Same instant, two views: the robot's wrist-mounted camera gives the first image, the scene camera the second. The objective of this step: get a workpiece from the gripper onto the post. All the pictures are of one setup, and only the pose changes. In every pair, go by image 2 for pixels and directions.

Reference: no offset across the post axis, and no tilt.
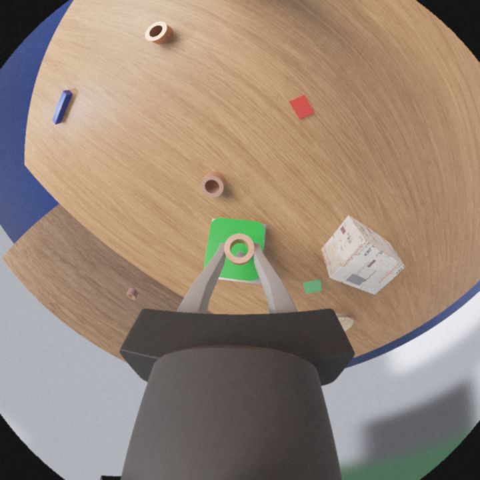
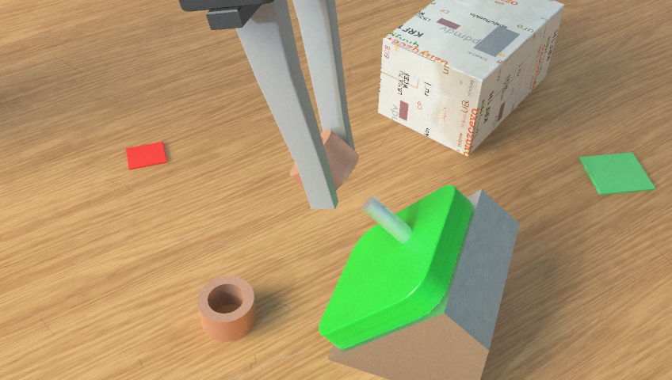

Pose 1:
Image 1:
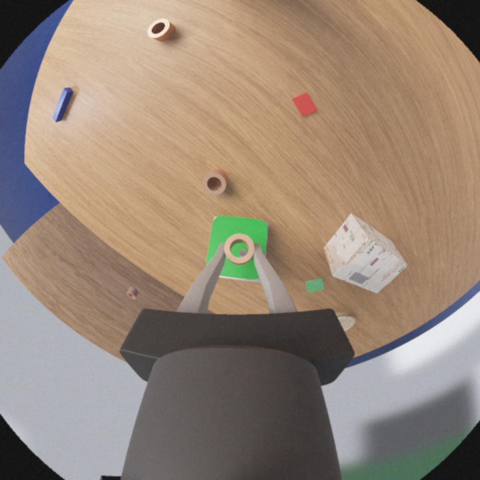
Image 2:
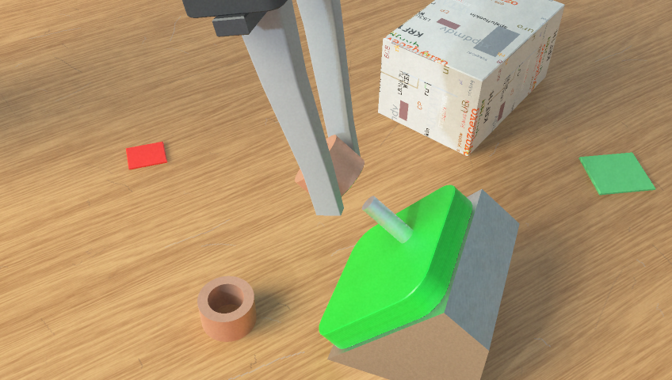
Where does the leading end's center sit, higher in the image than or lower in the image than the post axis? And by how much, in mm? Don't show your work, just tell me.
Lower, 0.5 mm
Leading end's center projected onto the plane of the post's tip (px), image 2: (369, 205)
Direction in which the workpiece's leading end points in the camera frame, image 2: [0.73, 0.63, 0.25]
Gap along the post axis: 15.5 mm

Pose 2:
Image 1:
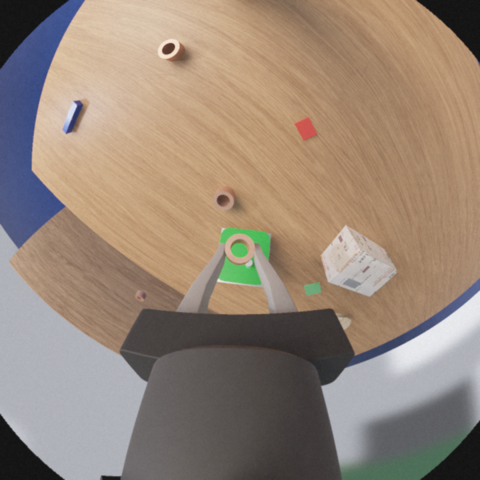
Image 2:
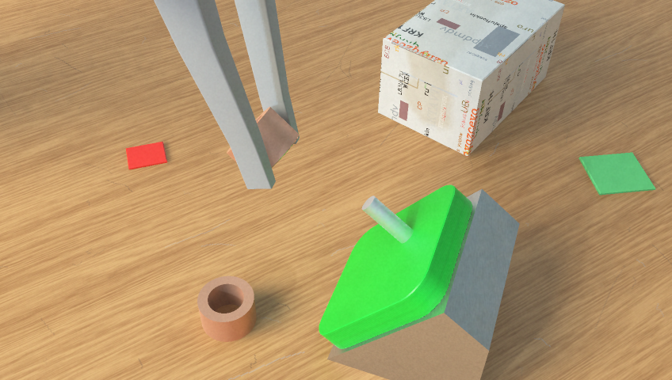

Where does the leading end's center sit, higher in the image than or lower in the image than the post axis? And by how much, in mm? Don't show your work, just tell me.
Lower, 10.7 mm
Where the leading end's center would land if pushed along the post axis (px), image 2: (355, 223)
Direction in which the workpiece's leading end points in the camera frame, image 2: [0.71, 0.67, 0.20]
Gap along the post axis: 45.5 mm

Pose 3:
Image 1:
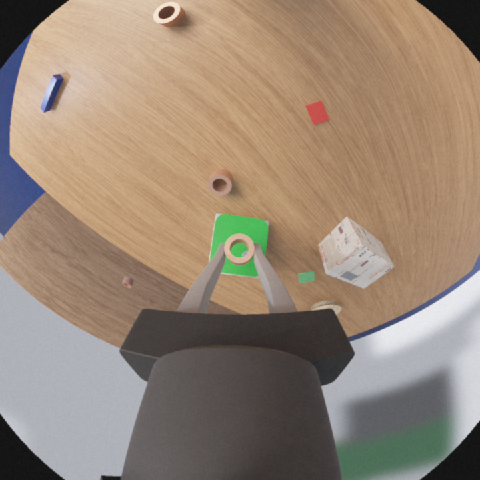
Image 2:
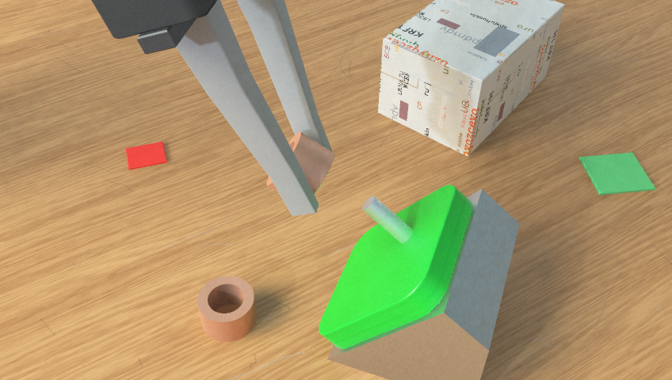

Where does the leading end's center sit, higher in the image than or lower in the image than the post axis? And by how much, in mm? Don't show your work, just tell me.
Lower, 6.9 mm
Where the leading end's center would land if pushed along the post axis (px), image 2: (361, 217)
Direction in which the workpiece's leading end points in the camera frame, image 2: [0.82, 0.51, 0.24]
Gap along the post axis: 26.7 mm

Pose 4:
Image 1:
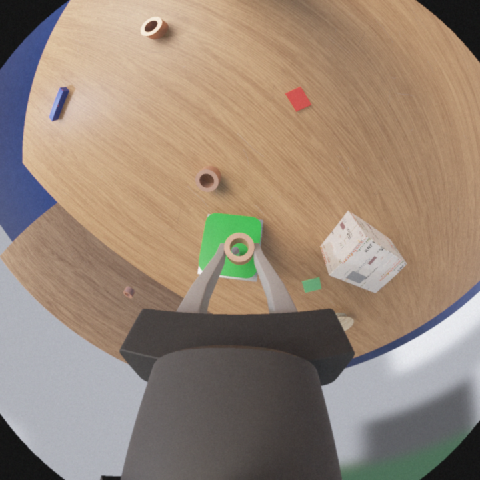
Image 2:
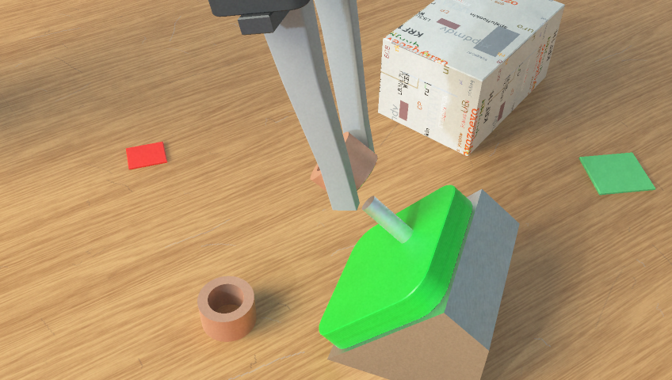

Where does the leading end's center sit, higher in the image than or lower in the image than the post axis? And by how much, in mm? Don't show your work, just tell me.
Higher, 5.4 mm
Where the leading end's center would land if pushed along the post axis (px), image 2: (375, 192)
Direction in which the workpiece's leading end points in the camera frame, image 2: [0.77, 0.60, 0.22]
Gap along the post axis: 10.3 mm
